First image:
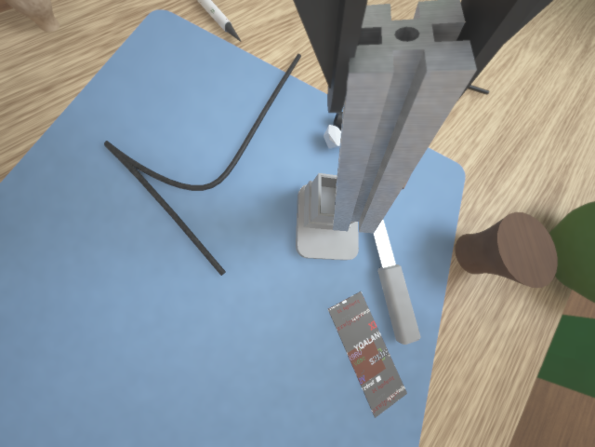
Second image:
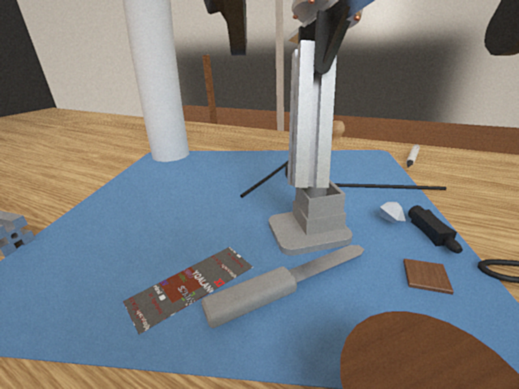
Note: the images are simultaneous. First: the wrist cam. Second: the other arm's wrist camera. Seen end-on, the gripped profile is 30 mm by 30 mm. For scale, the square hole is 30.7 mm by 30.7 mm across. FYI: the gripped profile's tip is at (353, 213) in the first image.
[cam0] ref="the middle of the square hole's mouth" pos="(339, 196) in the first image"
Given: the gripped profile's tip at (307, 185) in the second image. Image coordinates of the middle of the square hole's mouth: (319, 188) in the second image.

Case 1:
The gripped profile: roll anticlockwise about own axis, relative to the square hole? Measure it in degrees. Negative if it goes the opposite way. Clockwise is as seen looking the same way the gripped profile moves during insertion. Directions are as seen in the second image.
-5.5

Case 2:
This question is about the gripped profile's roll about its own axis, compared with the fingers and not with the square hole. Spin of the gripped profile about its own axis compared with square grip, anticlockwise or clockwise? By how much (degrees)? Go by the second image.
7.0 deg clockwise

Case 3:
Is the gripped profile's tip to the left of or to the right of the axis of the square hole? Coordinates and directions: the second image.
left

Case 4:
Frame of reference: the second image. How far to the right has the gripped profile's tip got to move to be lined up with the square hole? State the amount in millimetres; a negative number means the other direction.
11.6

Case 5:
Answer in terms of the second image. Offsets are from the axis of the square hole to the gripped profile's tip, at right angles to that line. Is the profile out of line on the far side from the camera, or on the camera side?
On the camera side, 13.8 mm.

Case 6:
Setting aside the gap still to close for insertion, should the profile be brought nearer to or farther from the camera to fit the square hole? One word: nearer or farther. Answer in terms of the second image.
farther

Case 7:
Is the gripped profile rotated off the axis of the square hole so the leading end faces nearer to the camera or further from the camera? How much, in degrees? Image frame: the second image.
20.9 deg nearer

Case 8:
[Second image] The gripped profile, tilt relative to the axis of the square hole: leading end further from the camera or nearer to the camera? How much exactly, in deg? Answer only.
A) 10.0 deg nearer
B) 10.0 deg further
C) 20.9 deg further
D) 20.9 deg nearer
D

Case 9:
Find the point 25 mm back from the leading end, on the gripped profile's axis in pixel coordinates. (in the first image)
(358, 197)

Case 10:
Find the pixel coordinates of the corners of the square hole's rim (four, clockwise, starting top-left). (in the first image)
(321, 176), (356, 180), (357, 215), (321, 212)

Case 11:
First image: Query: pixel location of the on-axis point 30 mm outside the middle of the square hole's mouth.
(356, 181)

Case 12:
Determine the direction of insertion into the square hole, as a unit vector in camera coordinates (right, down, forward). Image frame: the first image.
[-0.22, 0.22, 0.95]

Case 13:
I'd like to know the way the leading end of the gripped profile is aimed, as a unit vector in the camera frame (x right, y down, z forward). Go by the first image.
[0.11, 0.37, 0.92]

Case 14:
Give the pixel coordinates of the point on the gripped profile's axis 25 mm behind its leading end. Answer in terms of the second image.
(308, 158)

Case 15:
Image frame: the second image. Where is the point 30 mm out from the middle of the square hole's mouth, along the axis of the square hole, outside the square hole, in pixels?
(321, 159)

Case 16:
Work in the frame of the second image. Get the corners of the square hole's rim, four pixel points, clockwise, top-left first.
(298, 183), (327, 179), (341, 193), (310, 197)

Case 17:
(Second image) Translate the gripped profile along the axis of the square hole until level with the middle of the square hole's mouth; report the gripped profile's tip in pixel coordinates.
(306, 194)

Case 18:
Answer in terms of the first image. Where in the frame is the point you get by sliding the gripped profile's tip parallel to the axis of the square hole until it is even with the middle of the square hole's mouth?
(348, 216)

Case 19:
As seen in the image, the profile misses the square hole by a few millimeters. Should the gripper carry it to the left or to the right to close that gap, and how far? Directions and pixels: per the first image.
To the left, 7.3 mm

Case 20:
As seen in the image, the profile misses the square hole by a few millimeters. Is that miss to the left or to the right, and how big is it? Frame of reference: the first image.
To the right, 7.3 mm
